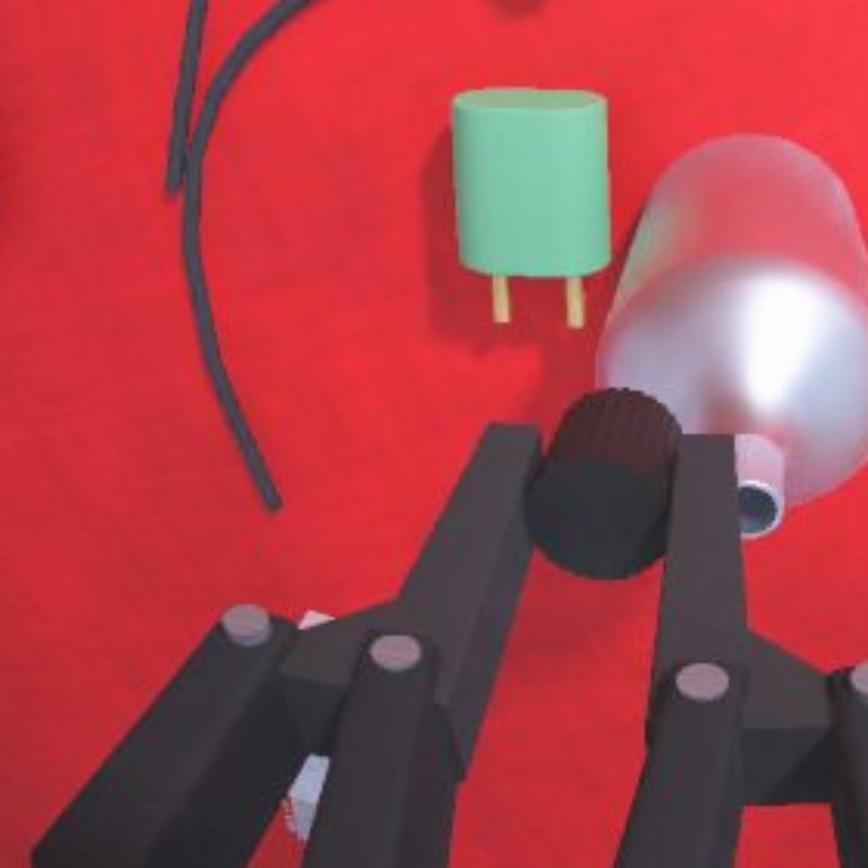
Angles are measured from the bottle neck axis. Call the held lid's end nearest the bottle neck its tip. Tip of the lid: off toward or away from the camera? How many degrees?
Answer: Away, 6°

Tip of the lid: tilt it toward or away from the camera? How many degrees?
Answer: Toward, 6°

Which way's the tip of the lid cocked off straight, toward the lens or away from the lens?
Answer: Away

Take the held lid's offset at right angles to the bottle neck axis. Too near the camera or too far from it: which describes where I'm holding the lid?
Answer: Too near the camera.

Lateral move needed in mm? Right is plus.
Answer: 18 mm
